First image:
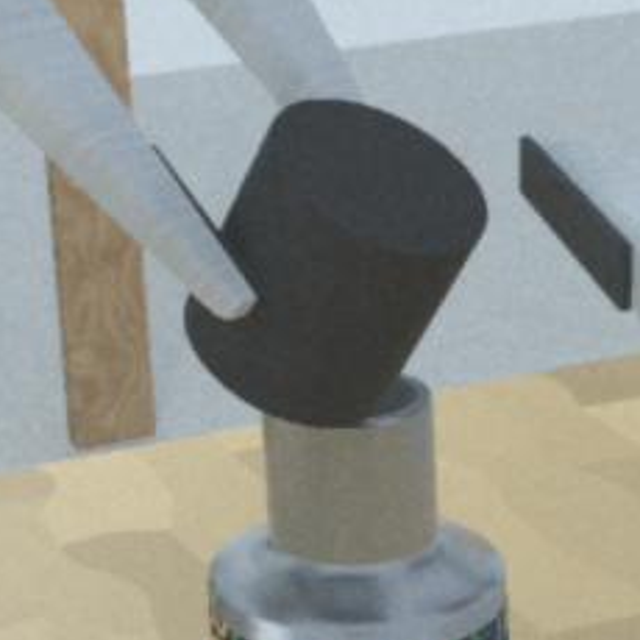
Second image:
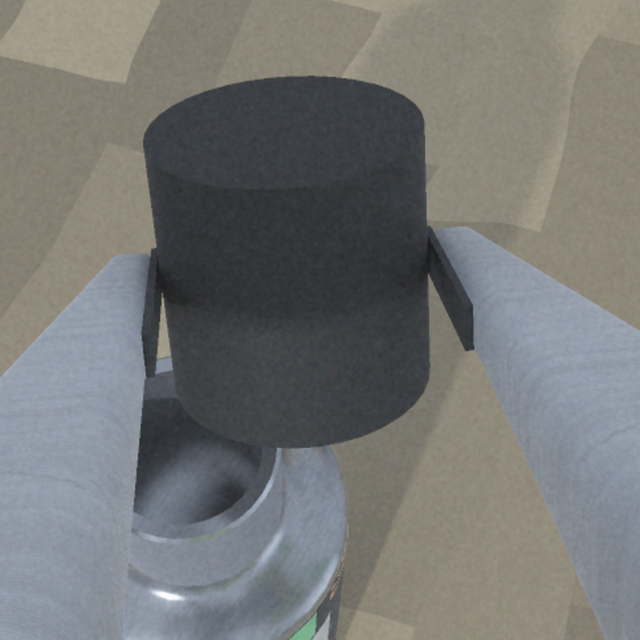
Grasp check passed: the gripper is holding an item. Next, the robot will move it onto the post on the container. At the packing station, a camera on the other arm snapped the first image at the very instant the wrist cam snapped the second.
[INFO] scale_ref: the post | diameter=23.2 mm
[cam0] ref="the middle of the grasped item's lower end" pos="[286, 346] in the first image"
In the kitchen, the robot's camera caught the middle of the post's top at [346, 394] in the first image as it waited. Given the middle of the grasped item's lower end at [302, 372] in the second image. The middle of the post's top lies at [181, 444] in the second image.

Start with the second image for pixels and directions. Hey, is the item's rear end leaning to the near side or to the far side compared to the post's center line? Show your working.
If it were straight, the item would be seen about 23° from end-on
It's seen about 56° from end-on
Its rear end leans 56 - 23 = 33° to the far side, so its lower end points to the near side
=> far side

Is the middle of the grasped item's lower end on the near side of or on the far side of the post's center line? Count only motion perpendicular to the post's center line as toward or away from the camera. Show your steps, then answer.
The second image: lower end at [302, 372], post at [181, 444]
The first image: lower end at [286, 346], post at [346, 394]
Let g be the gap along the axis, d the offset away from the second image's camera, and s the offset to the right in the second image
s ≈ 14.4 mm
In the second image it looks 4.6 mm out along the axis: 0.35 g + 0.93 d - 0.12 s = 4.6
In the first image it looks 6.3 mm out along the axis: 0.94 g - 0.22 d - 0.26 s = 6.3
Solving: g = 11.3 mm, d = 2.6 mm
=> far side
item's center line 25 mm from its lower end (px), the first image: [364, 200]
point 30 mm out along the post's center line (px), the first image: [335, 177]
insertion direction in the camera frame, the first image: [0.08, 0.97, 0.22]
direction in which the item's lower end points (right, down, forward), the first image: [-0.32, 0.75, 0.58]
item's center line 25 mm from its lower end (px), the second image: [286, 166]
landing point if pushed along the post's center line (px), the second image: [302, 409]
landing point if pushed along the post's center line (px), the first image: [290, 430]

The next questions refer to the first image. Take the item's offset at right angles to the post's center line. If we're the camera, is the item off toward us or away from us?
toward us

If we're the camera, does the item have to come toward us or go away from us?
away from us
